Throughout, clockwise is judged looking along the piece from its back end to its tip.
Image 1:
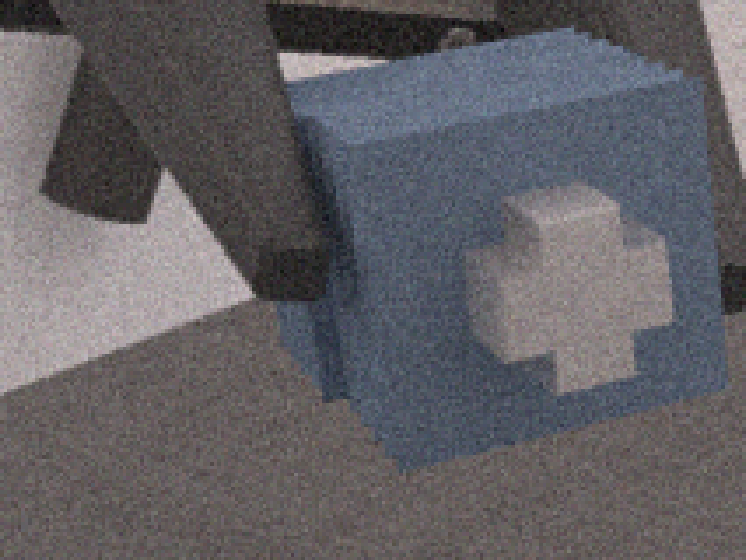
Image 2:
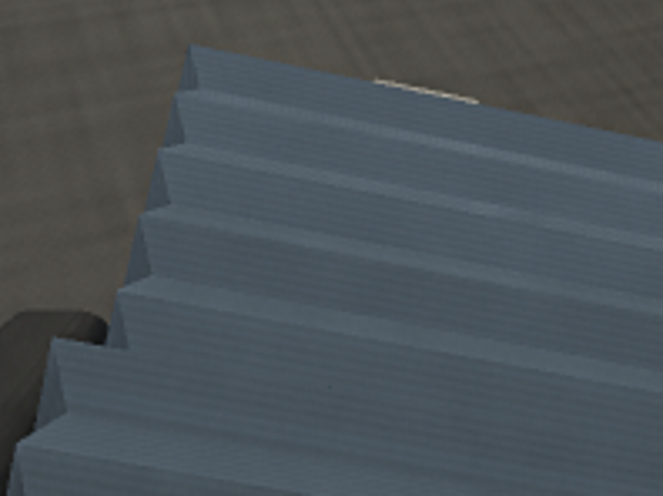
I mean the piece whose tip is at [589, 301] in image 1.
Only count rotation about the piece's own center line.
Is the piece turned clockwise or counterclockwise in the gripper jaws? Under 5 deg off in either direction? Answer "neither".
Clockwise
